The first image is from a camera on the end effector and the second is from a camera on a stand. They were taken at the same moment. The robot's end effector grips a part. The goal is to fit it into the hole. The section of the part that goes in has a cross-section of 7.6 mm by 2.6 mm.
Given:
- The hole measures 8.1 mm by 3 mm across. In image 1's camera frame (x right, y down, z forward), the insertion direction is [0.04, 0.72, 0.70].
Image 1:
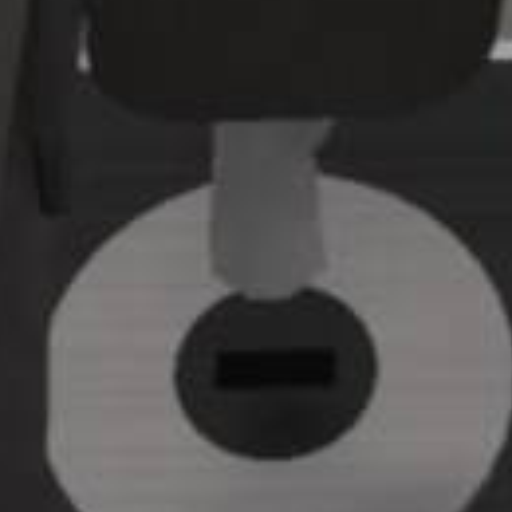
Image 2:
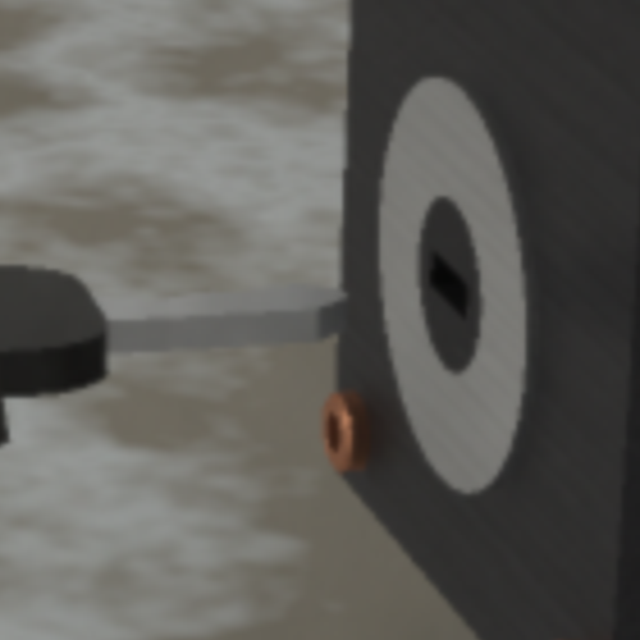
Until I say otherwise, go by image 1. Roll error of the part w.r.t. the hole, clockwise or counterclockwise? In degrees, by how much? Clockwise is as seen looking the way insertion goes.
6 degrees counterclockwise

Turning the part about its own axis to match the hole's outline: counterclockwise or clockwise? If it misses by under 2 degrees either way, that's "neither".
Clockwise

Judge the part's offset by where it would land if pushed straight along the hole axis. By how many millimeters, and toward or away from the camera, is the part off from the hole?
1.2 mm away from the camera.

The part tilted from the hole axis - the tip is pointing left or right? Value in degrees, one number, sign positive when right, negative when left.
-7

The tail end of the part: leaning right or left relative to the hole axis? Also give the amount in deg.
7 degrees right
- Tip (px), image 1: [267, 281]
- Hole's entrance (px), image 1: [275, 369]
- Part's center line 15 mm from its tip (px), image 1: [280, 138]
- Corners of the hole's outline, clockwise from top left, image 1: [216, 350], [336, 348], [336, 387], [214, 390]
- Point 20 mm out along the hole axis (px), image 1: [255, 190]
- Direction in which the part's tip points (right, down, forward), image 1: [-0.08, 0.72, 0.69]
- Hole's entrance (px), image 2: [449, 285]
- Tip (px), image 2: [344, 309]
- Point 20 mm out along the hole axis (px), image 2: [199, 308]
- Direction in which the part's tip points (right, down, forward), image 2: [0.97, -0.05, 0.23]
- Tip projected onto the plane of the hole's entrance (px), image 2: [449, 299]
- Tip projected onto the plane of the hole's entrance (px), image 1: [275, 353]

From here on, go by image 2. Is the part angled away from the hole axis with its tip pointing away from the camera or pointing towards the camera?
Towards

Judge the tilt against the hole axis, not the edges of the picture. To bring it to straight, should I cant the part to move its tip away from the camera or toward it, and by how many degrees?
Tip away from the camera, 6°
